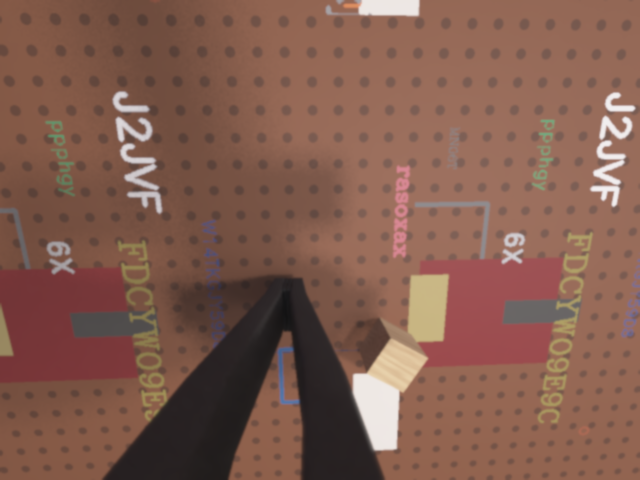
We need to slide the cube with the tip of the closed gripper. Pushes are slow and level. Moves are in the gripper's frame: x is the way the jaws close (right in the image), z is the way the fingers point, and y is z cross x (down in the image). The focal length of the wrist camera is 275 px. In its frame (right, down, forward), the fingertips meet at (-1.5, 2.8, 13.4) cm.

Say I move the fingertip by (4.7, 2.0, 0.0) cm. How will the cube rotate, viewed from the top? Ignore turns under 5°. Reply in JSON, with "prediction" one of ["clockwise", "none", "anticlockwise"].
{"prediction": "clockwise"}

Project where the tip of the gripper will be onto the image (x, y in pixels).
(384, 333)

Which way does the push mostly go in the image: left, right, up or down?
right

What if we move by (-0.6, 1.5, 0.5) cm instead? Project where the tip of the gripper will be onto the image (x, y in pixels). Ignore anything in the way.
(278, 321)

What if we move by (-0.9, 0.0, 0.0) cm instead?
(271, 297)

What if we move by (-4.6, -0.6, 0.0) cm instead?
(190, 286)
